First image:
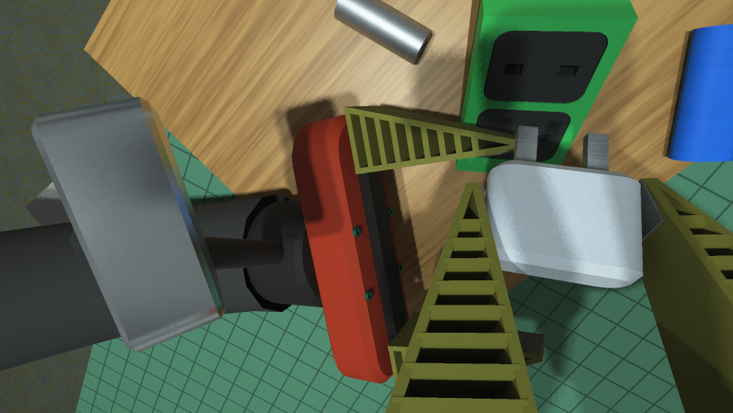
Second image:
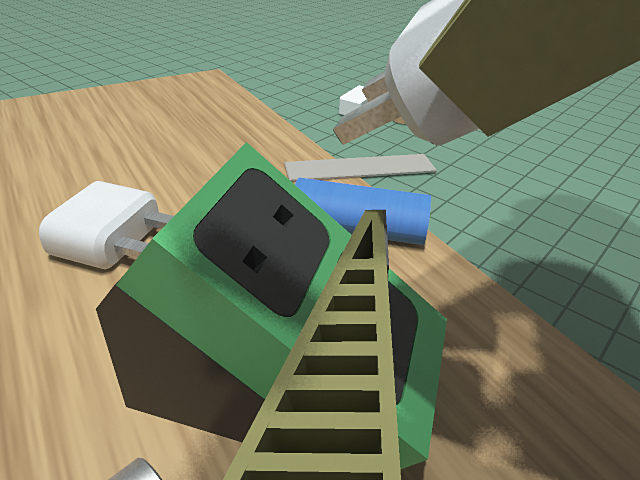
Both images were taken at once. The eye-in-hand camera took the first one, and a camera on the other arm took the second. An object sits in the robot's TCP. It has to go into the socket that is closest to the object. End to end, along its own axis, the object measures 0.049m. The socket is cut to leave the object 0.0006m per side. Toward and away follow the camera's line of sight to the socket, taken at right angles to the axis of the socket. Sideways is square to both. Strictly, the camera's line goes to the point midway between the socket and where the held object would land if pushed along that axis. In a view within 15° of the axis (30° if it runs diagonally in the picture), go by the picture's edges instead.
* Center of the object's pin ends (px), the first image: (560, 131)
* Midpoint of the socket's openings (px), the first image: (540, 70)
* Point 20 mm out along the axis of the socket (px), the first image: (545, 100)
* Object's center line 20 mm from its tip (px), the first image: (558, 185)
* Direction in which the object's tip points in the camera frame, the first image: [0.20, -0.93, 0.30]
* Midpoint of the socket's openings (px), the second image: (270, 236)
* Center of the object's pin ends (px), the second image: (355, 110)
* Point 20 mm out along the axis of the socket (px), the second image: (312, 195)
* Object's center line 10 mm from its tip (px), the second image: (392, 90)
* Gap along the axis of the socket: 44.9 mm
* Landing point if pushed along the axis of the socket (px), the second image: (251, 219)
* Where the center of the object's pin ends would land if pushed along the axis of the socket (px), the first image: (546, 54)

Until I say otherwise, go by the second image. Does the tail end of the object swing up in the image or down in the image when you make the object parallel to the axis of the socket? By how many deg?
16.2 degrees up

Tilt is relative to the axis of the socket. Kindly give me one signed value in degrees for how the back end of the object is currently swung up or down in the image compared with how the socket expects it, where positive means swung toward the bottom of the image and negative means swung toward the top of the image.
+16.2°

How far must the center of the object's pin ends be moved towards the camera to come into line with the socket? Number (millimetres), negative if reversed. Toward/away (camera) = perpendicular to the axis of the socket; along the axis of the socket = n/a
-0.5

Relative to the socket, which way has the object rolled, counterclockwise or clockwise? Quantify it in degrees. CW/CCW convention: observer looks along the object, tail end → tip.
0.0 degrees
